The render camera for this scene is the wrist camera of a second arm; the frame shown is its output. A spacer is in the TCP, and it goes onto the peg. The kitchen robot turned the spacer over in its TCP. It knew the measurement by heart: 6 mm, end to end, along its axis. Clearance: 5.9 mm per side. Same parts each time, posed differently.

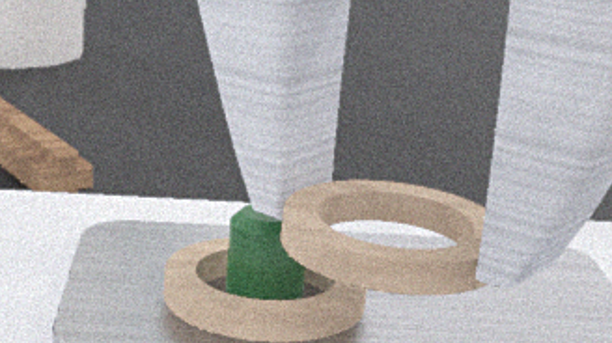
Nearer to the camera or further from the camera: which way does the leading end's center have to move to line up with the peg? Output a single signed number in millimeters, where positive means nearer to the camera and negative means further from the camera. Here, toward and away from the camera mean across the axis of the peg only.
-16.5
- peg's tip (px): [270, 211]

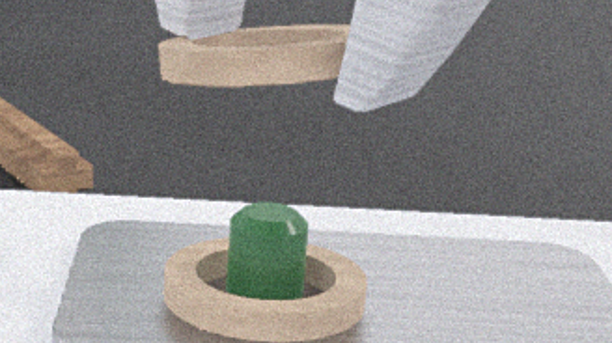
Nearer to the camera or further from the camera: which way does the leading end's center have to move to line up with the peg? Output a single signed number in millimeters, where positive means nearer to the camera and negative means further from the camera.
-4.9
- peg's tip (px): [270, 211]

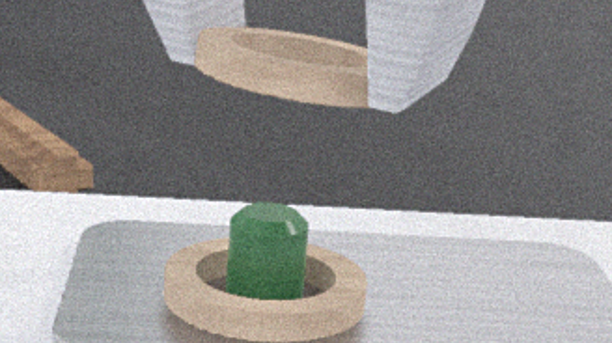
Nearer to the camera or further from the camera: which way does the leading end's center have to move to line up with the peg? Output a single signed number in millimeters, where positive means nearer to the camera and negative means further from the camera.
5.3
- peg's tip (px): [270, 211]

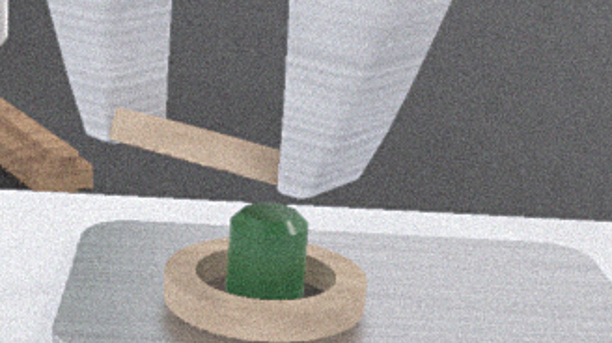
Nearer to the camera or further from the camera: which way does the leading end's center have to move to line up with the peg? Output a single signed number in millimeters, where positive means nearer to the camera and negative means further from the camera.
-3.8
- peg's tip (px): [270, 211]

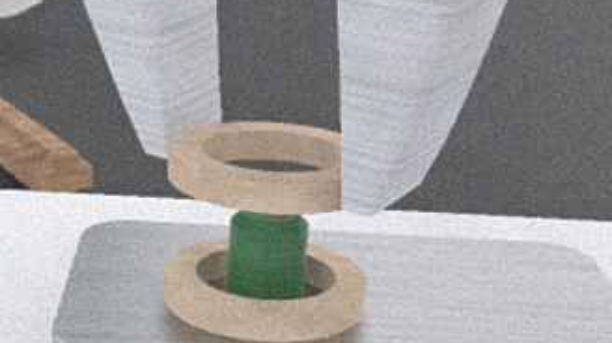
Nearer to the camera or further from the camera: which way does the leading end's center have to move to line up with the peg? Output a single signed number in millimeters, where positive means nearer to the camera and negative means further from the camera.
-2.1
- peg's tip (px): [270, 211]

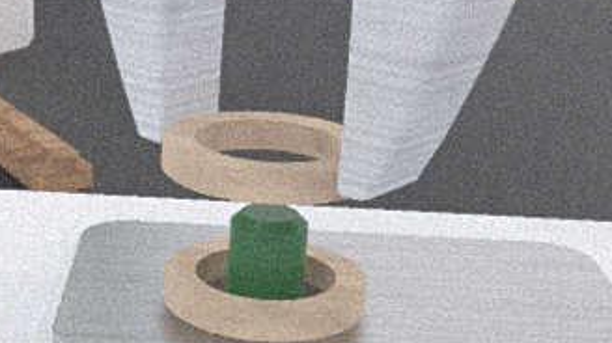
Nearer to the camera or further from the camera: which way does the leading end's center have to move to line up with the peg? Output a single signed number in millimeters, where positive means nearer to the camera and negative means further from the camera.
-3.5
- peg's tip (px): [270, 211]

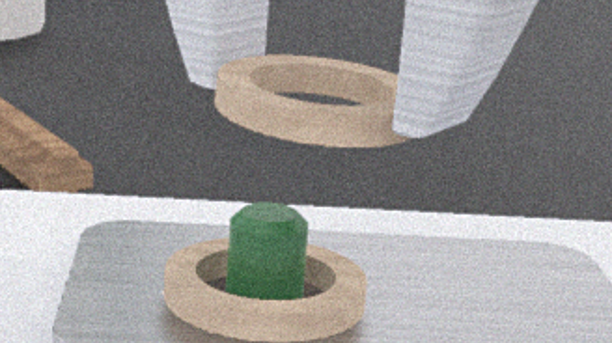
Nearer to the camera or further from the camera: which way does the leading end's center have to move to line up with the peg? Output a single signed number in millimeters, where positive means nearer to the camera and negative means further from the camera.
5.8
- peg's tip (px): [270, 211]

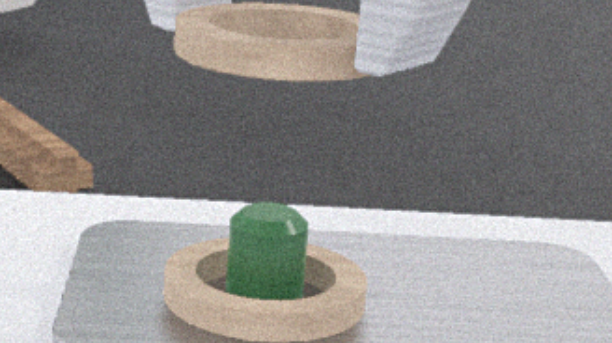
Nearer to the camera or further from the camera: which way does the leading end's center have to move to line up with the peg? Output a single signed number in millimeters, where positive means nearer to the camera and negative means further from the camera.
0.0
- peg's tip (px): [270, 211]
